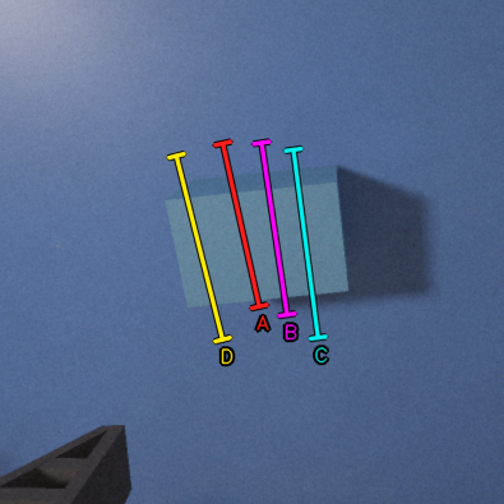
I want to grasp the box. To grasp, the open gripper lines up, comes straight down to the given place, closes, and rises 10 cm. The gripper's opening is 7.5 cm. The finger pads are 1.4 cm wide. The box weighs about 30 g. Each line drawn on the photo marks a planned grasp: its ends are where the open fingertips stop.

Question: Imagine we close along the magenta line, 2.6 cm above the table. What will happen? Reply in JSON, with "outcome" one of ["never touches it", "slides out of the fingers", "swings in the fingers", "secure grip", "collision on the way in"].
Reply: {"outcome": "secure grip"}
